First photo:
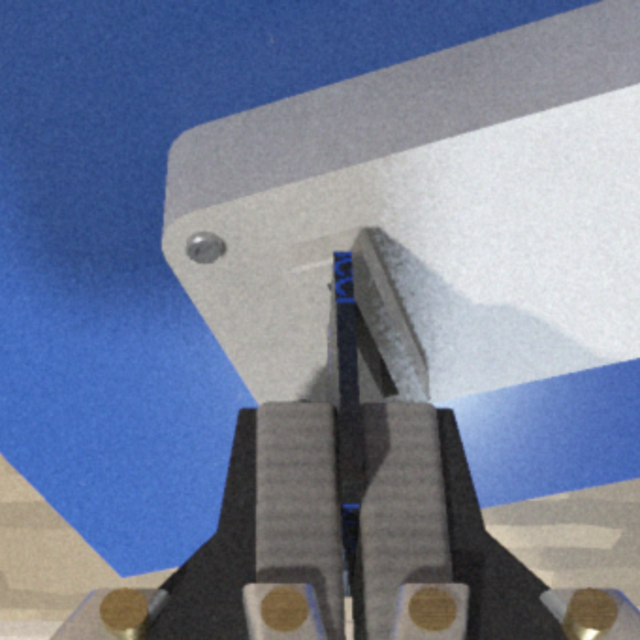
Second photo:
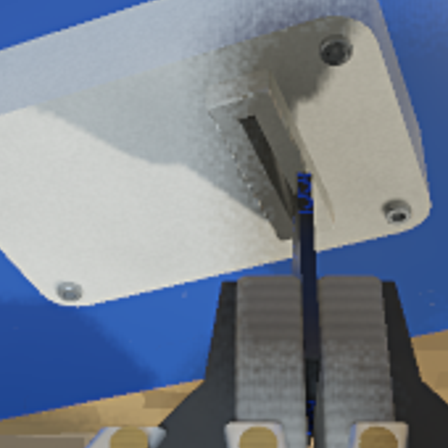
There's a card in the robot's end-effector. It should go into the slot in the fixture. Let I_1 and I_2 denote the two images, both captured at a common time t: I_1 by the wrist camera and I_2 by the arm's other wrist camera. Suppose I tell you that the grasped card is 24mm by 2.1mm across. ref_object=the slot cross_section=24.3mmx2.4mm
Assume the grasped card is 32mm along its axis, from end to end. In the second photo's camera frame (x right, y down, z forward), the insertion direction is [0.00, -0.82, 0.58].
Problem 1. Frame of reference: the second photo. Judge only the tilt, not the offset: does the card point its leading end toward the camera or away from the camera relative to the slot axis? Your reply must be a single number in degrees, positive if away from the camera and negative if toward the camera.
0
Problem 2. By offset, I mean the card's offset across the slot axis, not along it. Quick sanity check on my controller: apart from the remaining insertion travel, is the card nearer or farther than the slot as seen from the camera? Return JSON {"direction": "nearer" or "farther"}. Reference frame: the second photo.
{"direction": "farther"}
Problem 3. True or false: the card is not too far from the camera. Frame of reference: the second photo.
False
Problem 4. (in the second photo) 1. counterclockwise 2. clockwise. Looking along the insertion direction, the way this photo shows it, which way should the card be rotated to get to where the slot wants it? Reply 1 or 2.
1
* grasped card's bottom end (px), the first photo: (337, 319)
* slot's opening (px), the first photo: (365, 342)
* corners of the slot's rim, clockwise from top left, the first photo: (326, 284), (345, 279), (399, 394), (382, 398)
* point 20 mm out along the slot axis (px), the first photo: (372, 469)
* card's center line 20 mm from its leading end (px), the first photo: (343, 453)
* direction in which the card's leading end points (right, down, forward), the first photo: [0.00, -0.82, 0.58]
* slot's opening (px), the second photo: (275, 173)
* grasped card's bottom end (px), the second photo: (300, 226)
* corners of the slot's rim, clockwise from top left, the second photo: (238, 119), (254, 114), (307, 221), (293, 225)
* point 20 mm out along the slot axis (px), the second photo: (277, 279)
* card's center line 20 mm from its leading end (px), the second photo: (304, 333)
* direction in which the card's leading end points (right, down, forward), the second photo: [0.00, -0.82, 0.58]
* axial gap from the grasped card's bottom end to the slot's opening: 3.4 mm
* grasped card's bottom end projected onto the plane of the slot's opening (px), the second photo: (299, 209)
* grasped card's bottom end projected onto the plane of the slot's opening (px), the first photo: (336, 299)
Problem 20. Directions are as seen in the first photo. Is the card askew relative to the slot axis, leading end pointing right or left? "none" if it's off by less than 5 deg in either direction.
none
